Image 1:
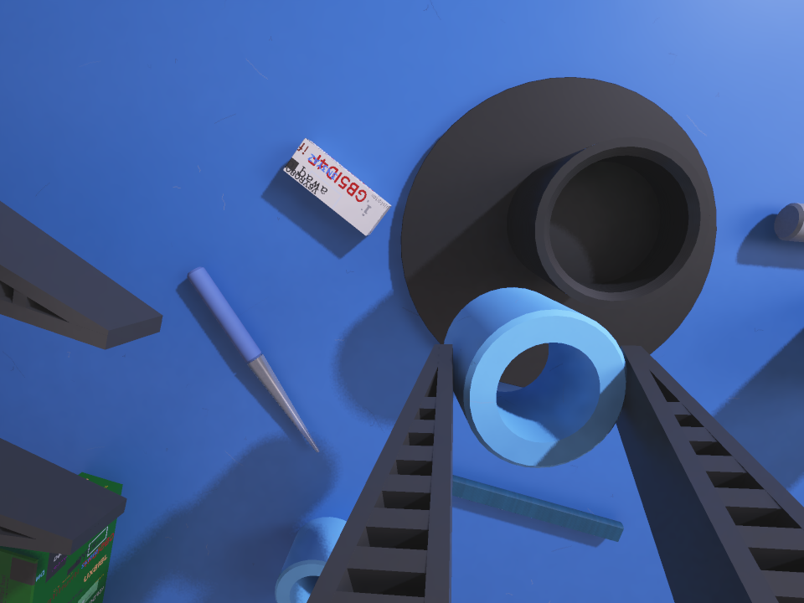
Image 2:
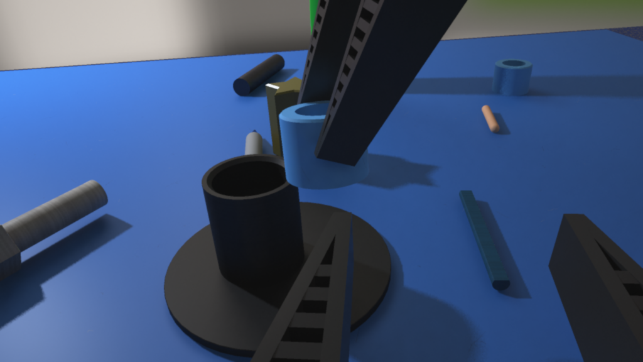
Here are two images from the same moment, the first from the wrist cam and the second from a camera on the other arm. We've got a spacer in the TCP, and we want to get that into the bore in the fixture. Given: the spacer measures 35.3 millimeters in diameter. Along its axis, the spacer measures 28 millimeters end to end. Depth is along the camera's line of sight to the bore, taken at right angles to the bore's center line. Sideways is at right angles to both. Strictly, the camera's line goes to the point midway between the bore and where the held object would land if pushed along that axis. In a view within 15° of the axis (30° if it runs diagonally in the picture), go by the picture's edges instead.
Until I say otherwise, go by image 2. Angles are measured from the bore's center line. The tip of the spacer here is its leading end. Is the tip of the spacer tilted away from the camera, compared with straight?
No
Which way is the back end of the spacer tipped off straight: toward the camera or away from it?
The back end is tipped away from the camera.
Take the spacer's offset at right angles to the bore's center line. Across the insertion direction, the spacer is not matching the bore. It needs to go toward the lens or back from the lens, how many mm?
Back from the lens, 27.7 mm.
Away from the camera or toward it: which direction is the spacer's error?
Toward the camera.
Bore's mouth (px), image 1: [621, 226]
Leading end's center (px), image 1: [508, 352]
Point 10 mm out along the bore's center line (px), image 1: [636, 227]
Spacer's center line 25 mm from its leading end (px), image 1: [543, 388]
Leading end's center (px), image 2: [327, 173]
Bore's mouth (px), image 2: [249, 174]
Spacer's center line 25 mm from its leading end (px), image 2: [322, 116]
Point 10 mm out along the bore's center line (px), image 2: [246, 156]
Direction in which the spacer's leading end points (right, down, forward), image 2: [0.08, 0.93, 0.35]
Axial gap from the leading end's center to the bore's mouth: 11.1 mm
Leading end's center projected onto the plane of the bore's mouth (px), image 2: [328, 195]
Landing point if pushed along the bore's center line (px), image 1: [502, 341]
